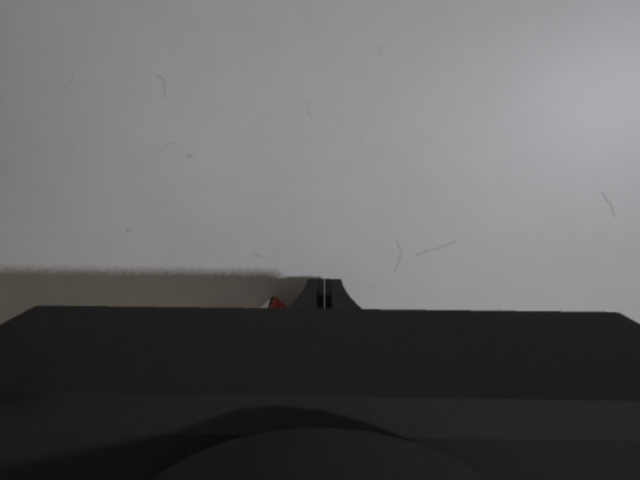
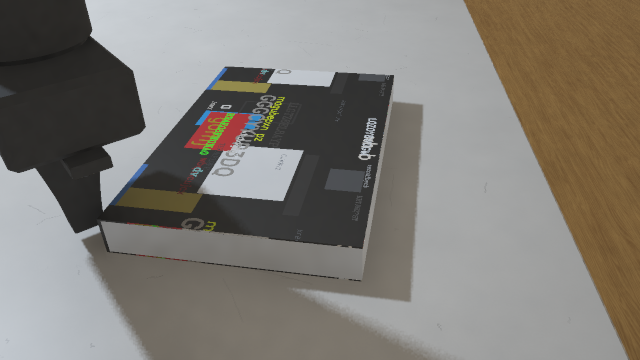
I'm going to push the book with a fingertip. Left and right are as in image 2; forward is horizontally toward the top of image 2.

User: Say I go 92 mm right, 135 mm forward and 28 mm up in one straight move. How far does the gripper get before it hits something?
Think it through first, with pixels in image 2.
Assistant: Path of the gripper's tip: (87, 223) to (263, 77)
Height above the table: 8 mm to 37 mm
After 15 mm, a finger hits the book at (122, 189).
Answer: About 15 mm
